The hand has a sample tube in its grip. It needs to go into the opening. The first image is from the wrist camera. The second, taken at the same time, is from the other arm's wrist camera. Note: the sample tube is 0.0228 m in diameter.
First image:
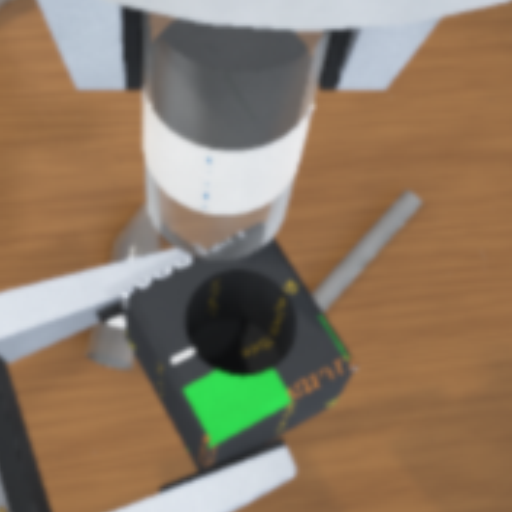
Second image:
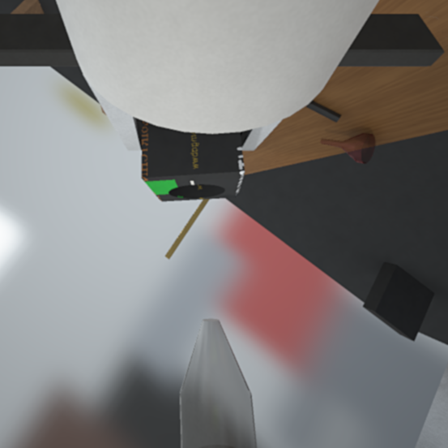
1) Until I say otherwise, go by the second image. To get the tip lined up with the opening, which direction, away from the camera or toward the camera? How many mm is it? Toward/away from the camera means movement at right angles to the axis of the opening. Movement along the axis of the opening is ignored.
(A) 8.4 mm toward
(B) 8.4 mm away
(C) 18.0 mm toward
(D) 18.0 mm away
B

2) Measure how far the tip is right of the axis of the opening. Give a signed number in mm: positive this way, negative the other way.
+2.4

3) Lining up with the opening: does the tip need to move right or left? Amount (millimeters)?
Left, 2.4 mm
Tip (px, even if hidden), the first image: [210, 244]
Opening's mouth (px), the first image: [240, 321]
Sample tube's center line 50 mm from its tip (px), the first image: [226, 102]
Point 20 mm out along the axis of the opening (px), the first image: [247, 289]
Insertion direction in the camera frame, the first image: [0.01, 0.49, 0.87]
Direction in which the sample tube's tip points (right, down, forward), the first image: [0.01, 0.49, 0.87]
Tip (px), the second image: [210, 319]
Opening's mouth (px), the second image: [196, 192]
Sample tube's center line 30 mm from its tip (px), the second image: [217, 431]
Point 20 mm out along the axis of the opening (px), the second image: [199, 240]
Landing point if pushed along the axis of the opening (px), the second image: [202, 186]
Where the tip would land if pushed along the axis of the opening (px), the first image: [201, 328]

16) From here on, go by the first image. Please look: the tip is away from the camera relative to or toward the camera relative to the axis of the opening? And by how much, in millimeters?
Toward, 3.1 mm

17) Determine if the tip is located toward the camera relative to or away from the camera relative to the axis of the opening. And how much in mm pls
Toward, 3.1 mm

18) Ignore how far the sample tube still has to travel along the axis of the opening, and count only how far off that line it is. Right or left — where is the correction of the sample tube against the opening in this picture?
Right

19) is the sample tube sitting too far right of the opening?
no
